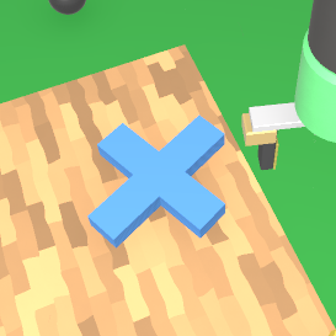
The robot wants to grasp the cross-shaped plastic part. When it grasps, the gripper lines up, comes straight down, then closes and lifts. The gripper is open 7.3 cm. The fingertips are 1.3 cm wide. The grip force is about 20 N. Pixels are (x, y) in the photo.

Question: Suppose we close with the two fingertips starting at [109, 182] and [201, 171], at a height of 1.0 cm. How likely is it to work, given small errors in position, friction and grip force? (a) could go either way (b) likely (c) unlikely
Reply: a
